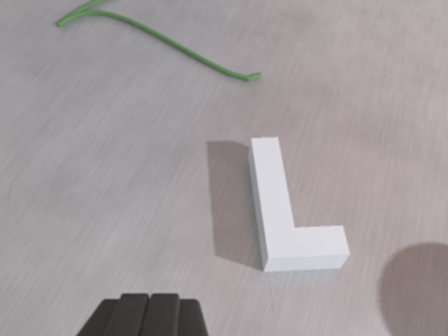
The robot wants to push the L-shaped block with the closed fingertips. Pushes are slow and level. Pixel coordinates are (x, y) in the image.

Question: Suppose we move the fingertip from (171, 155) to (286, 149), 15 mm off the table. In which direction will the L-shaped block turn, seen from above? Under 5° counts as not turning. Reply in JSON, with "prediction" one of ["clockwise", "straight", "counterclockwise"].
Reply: {"prediction": "clockwise"}
